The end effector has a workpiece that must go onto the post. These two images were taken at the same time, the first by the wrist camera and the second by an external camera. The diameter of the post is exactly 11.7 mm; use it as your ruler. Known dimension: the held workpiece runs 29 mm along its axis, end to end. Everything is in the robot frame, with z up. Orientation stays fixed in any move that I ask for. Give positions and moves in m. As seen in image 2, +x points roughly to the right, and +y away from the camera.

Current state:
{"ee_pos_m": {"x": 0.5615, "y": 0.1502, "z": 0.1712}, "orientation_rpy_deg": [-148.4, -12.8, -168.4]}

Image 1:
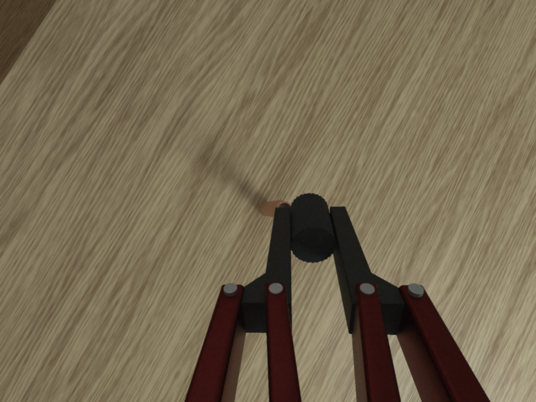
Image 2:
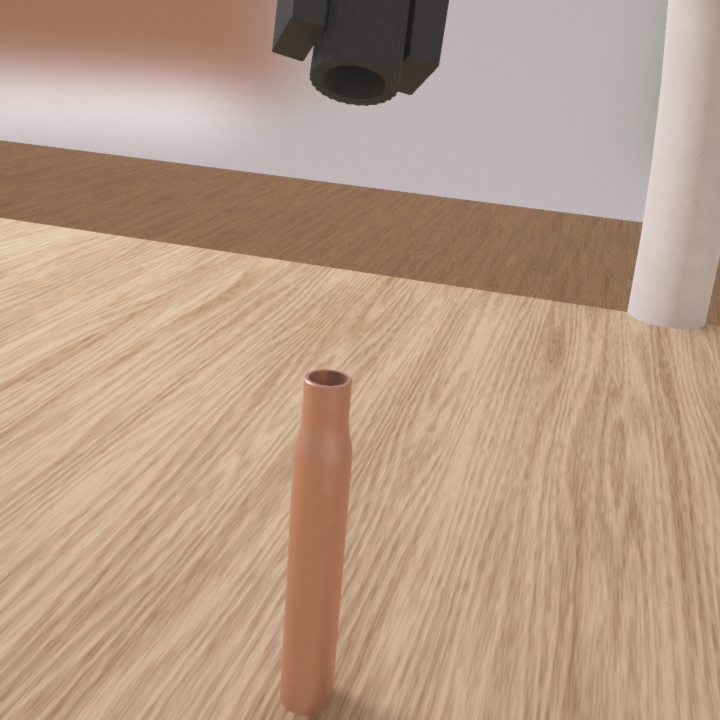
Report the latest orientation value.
[-148.4, -12.8, -168.4]
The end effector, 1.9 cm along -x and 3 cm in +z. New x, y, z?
{"x": 0.5425, "y": 0.1502, "z": 0.2012}
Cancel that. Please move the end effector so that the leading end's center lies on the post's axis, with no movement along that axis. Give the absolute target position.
{"x": 0.5602, "y": 0.1500, "z": 0.1712}
